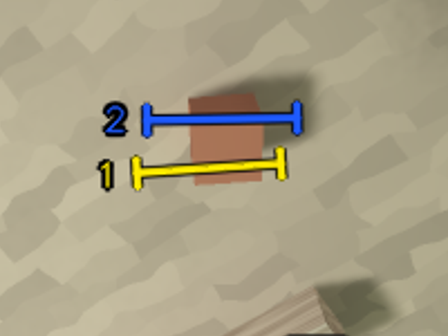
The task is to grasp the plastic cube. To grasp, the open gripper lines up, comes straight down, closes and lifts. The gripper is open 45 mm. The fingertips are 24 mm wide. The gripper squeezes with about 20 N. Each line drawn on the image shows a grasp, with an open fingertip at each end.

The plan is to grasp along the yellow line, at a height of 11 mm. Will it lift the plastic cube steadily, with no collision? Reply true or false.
true
